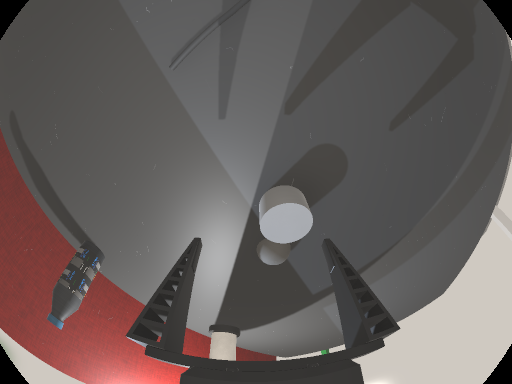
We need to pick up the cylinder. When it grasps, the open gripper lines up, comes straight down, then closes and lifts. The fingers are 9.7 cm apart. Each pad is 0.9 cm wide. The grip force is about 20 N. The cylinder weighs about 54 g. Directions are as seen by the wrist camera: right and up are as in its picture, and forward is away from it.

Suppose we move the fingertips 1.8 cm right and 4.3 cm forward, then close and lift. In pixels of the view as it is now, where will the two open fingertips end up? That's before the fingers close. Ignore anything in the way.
(230, 231) and (324, 231)

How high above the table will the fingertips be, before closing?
2.4 cm

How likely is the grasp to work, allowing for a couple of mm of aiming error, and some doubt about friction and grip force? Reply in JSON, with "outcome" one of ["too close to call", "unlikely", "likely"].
{"outcome": "too close to call"}
